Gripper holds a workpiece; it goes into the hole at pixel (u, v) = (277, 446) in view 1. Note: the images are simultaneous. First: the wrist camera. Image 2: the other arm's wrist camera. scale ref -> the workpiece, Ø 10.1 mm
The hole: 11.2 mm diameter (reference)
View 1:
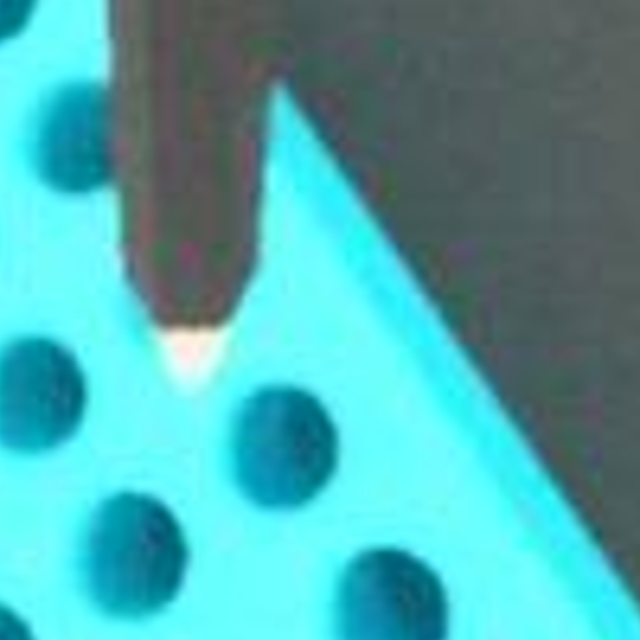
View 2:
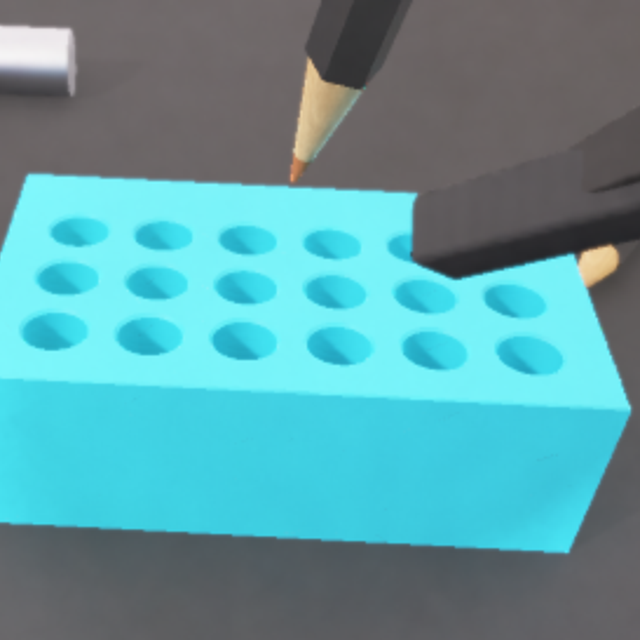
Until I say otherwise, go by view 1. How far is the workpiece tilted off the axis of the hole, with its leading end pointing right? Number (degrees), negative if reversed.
-12
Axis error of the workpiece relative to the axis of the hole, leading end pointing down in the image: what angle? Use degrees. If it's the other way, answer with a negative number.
22
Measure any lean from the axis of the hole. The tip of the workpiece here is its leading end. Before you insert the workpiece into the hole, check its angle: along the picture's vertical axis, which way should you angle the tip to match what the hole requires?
Up
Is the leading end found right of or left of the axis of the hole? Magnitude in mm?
1 mm left
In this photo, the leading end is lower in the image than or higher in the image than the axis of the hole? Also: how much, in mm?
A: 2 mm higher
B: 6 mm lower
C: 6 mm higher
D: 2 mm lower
C
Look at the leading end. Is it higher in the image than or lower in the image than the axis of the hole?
higher
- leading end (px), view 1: (190, 384)
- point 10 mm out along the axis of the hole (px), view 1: (254, 453)
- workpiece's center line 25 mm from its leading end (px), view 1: (190, 256)
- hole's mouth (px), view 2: (244, 338)
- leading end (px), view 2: (293, 179)
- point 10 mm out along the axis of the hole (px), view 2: (248, 286)
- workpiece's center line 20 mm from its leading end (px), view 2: (337, 73)
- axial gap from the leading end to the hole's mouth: 30 mm
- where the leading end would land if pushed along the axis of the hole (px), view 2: (277, 349)
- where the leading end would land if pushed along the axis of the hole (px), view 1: (267, 373)
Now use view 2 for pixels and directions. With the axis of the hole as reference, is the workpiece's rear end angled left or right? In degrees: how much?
12° right
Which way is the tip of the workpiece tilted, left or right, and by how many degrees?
Left, 12 degrees
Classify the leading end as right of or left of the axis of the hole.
right
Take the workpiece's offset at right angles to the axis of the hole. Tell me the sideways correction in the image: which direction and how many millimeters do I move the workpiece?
Left, 6 mm
